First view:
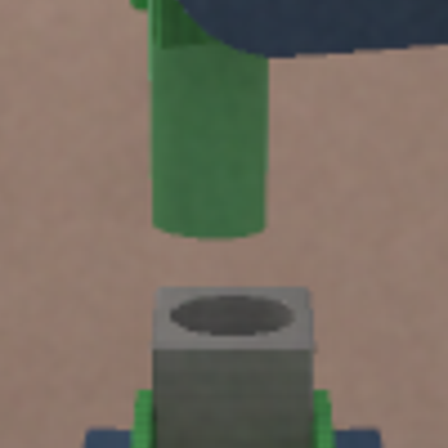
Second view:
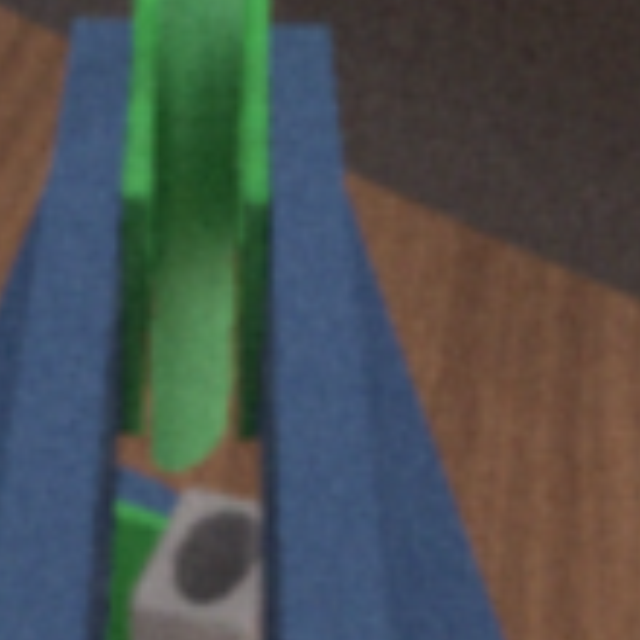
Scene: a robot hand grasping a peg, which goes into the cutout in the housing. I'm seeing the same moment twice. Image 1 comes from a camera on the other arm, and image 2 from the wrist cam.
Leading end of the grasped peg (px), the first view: [209, 223]
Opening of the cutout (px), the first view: [232, 314]
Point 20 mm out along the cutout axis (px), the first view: [232, 99]
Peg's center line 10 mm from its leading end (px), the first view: [208, 109]
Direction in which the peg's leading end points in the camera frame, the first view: [0.00, 0.93, 0.38]
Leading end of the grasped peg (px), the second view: [189, 430]
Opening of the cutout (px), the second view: [215, 555]
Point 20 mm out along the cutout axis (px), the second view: [221, 359]
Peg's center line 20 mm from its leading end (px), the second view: [195, 216]
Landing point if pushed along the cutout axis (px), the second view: [187, 530]
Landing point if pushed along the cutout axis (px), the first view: [210, 333]

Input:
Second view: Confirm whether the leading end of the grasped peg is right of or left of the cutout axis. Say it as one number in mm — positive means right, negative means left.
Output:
-2.1

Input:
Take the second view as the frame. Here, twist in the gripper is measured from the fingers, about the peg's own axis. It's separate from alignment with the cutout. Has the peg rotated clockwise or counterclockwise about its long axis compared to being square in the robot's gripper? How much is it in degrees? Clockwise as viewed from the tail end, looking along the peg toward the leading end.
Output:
21° clockwise

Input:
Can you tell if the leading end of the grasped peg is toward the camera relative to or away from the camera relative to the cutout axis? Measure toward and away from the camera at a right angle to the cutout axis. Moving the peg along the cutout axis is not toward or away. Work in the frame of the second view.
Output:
Away

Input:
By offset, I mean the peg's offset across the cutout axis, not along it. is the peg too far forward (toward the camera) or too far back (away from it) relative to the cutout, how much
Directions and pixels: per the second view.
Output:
too far back, 2.5 mm

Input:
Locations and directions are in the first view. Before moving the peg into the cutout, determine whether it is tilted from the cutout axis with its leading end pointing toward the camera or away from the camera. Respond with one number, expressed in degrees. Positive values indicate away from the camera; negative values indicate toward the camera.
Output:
0
